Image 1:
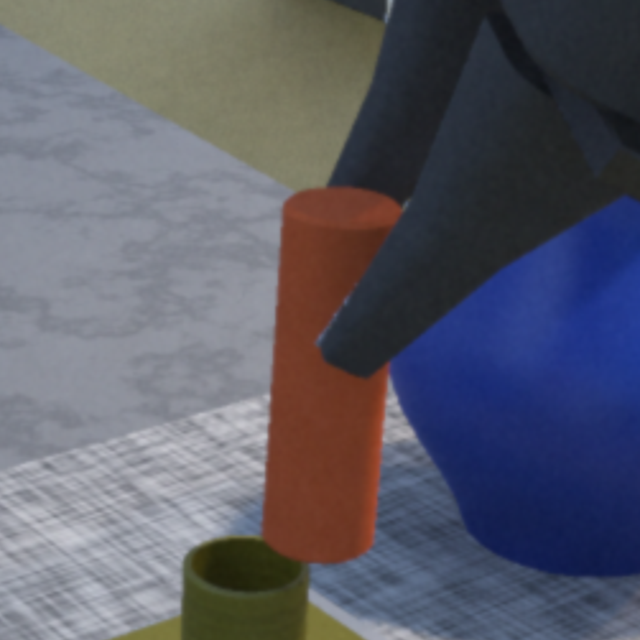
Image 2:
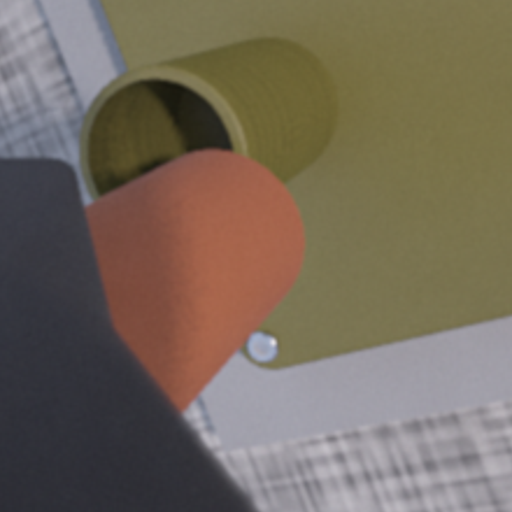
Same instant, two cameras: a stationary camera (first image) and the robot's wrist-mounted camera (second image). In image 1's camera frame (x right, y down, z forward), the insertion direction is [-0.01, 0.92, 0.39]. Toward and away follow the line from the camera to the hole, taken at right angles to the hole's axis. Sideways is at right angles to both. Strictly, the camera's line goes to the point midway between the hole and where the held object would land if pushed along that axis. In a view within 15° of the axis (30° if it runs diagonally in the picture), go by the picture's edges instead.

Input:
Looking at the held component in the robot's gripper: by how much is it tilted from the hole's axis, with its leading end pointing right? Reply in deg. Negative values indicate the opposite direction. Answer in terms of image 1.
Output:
-1.1

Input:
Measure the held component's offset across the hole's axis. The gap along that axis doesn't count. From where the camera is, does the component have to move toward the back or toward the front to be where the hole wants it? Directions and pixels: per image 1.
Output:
back

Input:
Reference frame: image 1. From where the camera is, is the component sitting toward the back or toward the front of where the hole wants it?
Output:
front

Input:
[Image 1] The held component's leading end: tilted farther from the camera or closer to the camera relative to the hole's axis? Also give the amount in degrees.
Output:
closer, 0.4°

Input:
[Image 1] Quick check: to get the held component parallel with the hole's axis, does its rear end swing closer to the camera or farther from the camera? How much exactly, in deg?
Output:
closer, 0.4°
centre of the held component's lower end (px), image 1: (317, 539)
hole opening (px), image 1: (246, 564)
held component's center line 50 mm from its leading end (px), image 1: (336, 291)
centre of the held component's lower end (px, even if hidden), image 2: (220, 234)
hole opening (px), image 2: (158, 160)
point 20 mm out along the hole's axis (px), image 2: (83, 194)
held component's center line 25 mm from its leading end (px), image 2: (132, 303)
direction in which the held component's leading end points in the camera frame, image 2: [0.44, -0.26, 0.86]
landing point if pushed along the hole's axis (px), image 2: (242, 218)
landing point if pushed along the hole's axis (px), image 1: (314, 576)
